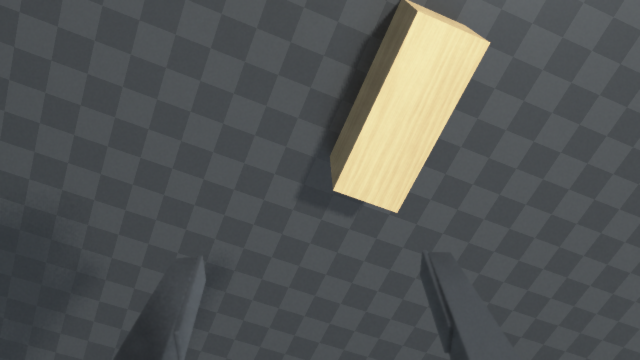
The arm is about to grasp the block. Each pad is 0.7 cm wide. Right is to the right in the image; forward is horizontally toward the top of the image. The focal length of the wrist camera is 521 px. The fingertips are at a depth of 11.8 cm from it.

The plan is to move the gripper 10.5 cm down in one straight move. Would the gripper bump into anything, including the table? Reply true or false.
true

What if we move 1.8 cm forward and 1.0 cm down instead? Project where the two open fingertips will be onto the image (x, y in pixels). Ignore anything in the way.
(204, 177) and (419, 173)

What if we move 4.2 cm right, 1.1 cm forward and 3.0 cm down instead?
(376, 163) and (557, 159)

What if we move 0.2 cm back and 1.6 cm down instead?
(216, 238) and (407, 233)

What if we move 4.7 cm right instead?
(413, 264) and (626, 259)
